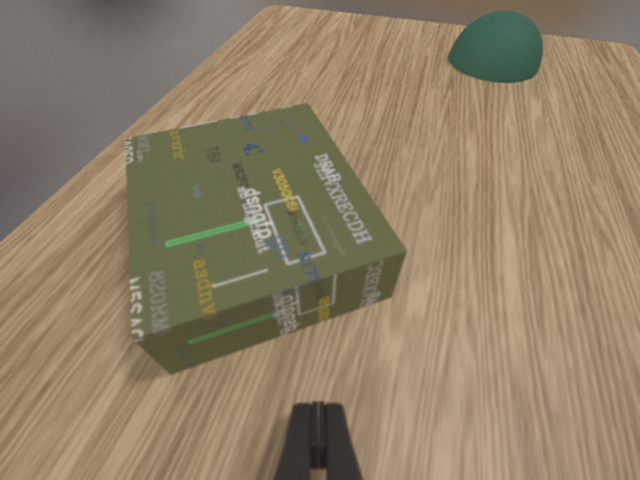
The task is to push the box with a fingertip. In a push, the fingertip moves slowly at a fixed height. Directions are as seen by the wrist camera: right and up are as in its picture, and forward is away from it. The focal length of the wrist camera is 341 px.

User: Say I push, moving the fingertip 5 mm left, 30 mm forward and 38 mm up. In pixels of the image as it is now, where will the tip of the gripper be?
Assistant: (306, 277)

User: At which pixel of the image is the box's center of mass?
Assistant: (251, 214)

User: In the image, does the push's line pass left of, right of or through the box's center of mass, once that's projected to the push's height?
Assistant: Right of it

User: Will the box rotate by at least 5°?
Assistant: Yes.

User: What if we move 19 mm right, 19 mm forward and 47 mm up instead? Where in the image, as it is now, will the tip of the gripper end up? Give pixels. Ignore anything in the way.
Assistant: (370, 256)
